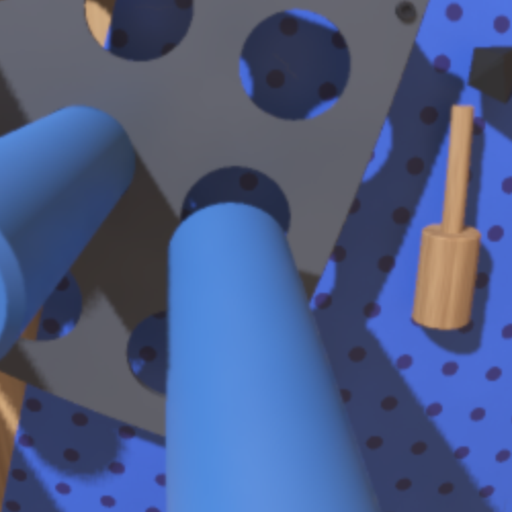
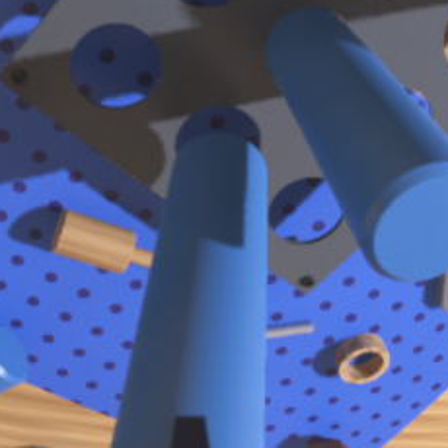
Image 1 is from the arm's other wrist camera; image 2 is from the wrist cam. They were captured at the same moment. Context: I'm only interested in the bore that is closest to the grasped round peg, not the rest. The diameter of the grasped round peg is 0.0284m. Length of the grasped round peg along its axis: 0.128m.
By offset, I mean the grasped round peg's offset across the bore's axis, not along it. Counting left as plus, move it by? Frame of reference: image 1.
-1.3 mm
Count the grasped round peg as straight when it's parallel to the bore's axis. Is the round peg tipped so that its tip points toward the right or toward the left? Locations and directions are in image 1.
Its tip points toward the left.
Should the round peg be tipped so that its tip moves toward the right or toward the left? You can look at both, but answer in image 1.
Its tip should move toward the right.
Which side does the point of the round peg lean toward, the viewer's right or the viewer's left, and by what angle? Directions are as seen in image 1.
The viewer's left, 6°
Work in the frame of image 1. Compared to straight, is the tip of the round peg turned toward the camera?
Yes
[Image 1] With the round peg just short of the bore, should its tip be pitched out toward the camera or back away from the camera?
Back away from the camera
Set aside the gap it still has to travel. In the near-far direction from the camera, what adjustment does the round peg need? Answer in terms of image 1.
Move it nearer the camera.
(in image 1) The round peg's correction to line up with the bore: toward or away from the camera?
Toward
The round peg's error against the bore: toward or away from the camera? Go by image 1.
Away
